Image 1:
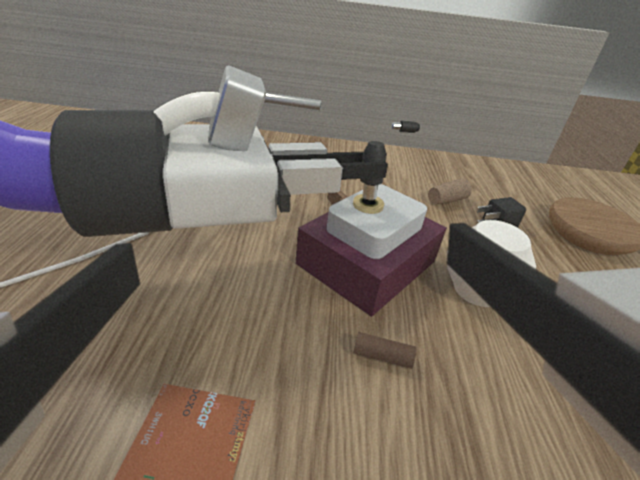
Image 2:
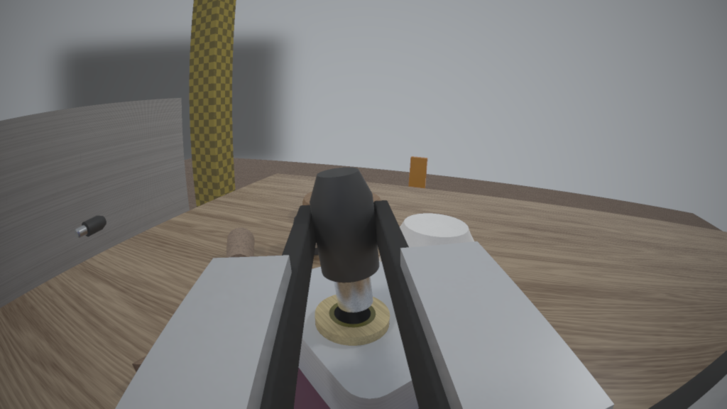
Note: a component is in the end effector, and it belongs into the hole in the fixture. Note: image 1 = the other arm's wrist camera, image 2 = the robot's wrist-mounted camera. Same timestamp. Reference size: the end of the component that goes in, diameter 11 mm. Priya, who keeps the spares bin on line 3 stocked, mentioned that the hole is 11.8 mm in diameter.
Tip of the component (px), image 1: (369, 198)
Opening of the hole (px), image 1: (368, 201)
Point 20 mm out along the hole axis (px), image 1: (373, 178)
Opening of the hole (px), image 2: (352, 312)
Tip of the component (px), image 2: (355, 305)
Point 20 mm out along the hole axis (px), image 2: (353, 257)
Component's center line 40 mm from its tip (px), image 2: (338, 180)
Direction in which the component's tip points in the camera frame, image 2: [0.10, 0.94, 0.33]
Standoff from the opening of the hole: 0.003 m
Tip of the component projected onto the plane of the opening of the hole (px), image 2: (355, 314)
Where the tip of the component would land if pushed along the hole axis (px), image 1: (368, 202)
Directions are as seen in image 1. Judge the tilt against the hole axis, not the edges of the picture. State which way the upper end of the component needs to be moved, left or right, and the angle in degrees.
Right, 3.8 degrees
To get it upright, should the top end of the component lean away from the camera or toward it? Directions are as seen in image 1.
toward
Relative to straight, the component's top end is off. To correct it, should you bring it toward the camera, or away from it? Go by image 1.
toward
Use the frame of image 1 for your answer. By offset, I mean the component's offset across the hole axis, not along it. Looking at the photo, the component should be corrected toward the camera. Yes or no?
No
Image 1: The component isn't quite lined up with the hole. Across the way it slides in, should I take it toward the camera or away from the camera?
away
